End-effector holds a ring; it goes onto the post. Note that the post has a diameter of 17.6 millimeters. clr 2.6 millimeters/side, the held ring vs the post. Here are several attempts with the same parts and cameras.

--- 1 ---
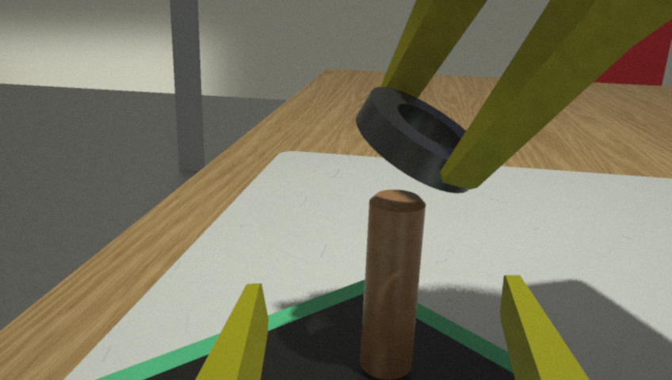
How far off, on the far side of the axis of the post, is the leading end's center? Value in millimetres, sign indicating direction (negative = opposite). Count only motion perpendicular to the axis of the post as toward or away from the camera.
3.2
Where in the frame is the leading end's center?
(413, 150)
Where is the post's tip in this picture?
(397, 196)
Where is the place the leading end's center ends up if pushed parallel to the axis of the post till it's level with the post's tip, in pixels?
(410, 194)

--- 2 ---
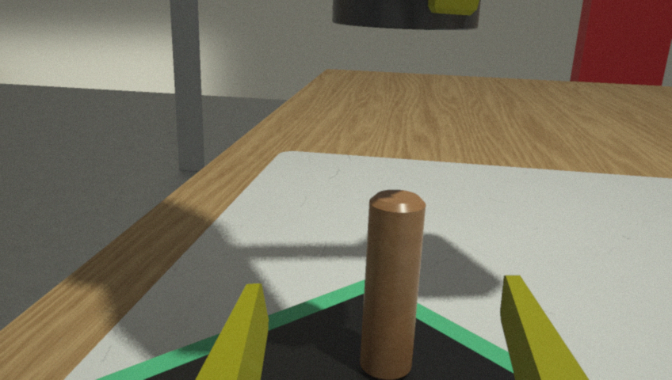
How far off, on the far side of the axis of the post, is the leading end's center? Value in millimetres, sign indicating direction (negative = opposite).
1.9
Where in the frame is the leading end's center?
(404, 25)
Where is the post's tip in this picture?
(397, 196)
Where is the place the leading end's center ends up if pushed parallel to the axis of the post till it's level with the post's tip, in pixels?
(392, 194)

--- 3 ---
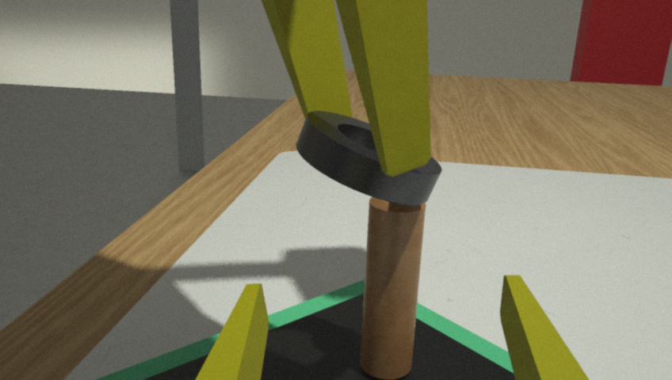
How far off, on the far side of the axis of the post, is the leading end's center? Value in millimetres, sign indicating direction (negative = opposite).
-10.6
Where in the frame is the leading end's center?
(362, 170)
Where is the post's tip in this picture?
(397, 196)
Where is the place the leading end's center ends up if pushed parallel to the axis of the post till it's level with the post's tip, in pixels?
(360, 205)
